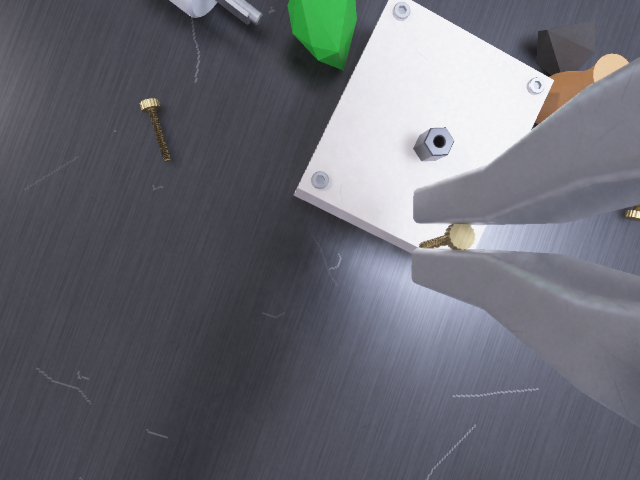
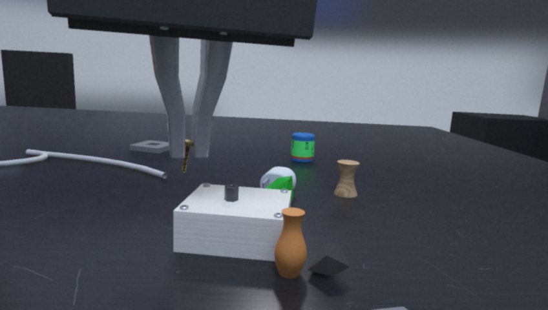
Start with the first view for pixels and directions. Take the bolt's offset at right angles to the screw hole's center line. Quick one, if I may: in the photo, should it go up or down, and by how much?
Up, 30.3 mm

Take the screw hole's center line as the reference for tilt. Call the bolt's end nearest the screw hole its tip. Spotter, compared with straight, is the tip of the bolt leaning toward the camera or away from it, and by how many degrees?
Toward the camera, 8°

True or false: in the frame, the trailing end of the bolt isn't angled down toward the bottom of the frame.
True

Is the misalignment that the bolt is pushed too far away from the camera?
No

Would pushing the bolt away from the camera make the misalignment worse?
No
